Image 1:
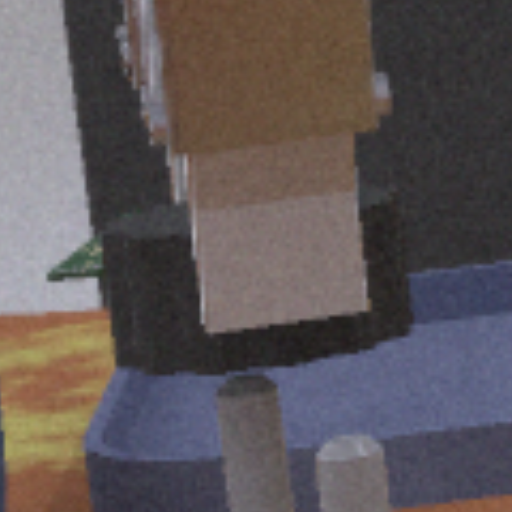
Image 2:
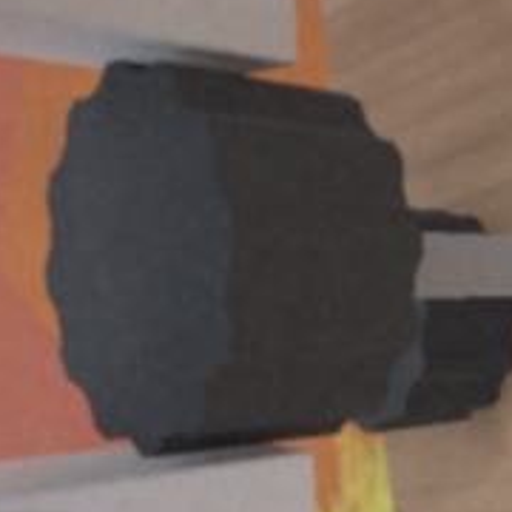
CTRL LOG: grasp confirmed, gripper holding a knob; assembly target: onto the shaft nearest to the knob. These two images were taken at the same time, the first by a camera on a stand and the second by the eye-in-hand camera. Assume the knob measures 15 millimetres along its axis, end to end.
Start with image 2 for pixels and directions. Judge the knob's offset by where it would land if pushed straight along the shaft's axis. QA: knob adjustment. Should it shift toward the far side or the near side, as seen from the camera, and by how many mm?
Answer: Far side, 2.7 mm
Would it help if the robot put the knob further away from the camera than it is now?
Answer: Yes
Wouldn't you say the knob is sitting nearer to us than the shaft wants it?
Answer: Yes
